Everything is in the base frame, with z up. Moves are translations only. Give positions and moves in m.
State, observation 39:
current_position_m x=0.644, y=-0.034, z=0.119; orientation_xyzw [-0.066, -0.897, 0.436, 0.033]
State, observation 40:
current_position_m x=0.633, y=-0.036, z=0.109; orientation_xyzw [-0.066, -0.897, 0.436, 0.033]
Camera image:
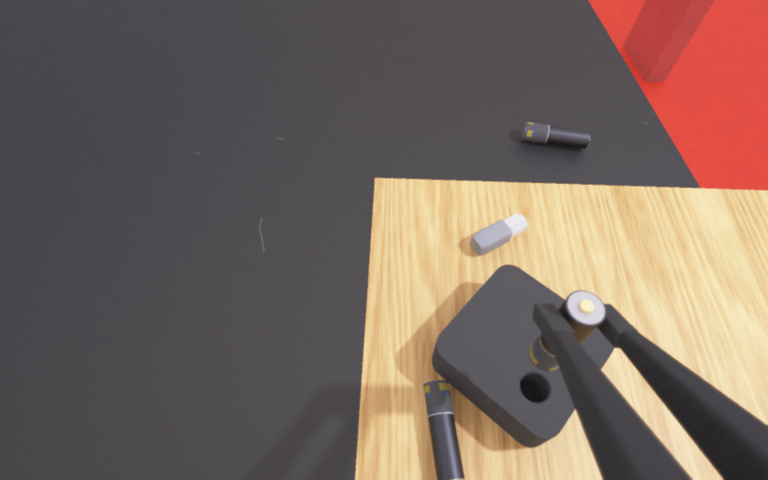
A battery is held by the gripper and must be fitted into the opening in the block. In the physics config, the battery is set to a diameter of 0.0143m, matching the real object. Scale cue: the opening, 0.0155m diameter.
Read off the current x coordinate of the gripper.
0.633
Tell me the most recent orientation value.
[-0.066, -0.897, 0.436, 0.033]
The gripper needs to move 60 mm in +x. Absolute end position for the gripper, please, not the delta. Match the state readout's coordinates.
x=0.693, y=-0.036, z=0.109
